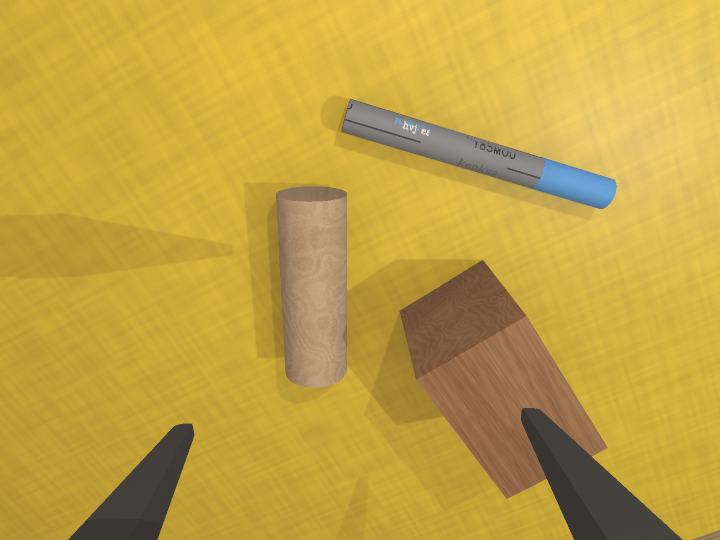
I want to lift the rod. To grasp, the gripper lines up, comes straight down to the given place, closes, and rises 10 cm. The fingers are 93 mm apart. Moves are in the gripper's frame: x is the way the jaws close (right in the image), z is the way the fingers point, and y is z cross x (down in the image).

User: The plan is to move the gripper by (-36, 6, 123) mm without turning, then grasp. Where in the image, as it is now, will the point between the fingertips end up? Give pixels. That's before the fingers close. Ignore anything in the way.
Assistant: (283, 279)

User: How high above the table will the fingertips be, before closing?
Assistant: 16 mm

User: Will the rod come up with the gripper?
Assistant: Yes

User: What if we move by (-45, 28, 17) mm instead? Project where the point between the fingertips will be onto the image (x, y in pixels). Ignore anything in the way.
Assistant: (226, 462)

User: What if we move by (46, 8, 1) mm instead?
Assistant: (515, 434)
